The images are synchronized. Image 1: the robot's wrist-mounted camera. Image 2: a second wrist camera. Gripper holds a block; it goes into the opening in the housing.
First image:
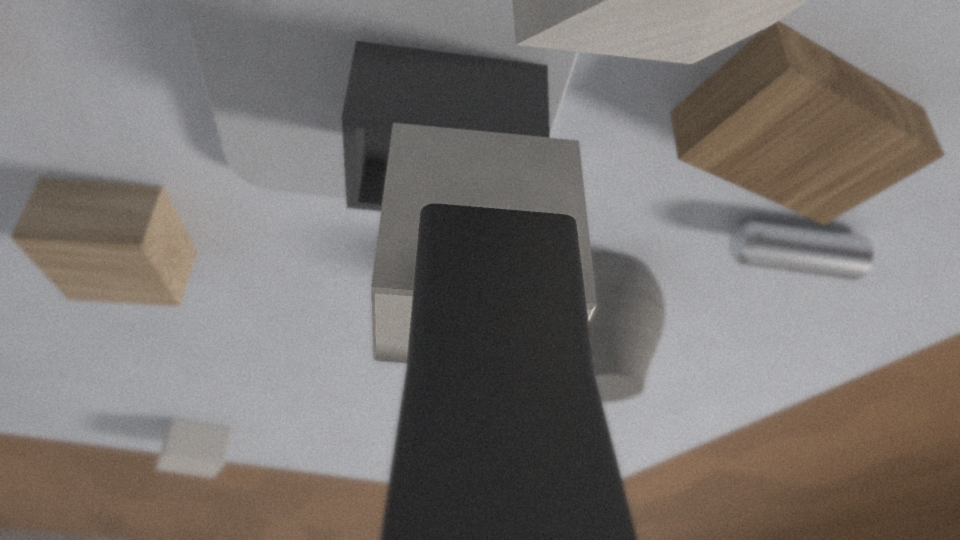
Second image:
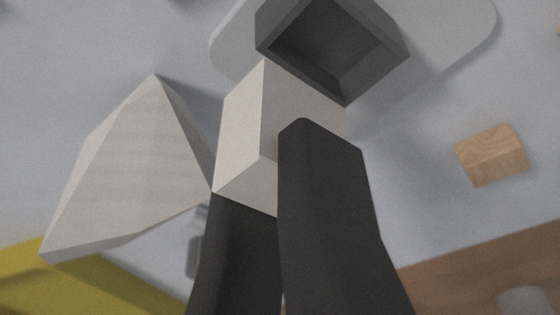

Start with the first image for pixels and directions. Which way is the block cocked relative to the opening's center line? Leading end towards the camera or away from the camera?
away

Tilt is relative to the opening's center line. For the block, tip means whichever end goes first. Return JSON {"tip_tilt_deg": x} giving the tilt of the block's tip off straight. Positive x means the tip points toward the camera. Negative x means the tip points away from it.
{"tip_tilt_deg": -5.2}

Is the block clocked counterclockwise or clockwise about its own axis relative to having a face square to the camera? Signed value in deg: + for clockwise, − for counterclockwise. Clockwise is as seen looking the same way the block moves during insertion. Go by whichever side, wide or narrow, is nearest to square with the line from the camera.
5.7

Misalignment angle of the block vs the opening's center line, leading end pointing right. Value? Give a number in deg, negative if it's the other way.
-0.6

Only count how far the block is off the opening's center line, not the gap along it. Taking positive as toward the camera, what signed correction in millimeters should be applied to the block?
-16.8 mm

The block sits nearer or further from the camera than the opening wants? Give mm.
Nearer, 16.8 mm.

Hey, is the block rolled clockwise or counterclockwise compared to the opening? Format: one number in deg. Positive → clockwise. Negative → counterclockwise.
-1.5

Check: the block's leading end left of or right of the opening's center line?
right
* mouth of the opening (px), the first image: (440, 177)
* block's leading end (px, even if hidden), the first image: (480, 171)
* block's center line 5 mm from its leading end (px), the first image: (479, 192)
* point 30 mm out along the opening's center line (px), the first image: (431, 302)
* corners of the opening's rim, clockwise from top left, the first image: (355, 127), (534, 148), (513, 218), (357, 202)
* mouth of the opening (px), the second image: (334, 52)
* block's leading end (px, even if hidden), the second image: (285, 101)
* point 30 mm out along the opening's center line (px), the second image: (350, 119)
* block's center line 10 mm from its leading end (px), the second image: (285, 126)
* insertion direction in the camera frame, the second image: [-0.05, -0.75, 0.65]
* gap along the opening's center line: 11.9 mm
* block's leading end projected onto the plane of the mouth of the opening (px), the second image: (283, 77)
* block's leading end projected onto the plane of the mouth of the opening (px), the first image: (482, 122)

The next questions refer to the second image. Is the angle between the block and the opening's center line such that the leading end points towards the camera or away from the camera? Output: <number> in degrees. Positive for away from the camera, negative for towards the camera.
-3.2

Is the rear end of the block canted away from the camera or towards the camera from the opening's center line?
away

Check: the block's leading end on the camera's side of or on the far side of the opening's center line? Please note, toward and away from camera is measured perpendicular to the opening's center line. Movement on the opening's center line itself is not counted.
far side

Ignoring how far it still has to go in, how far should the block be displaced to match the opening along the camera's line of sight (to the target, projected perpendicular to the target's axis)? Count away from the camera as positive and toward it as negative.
-6.0 mm
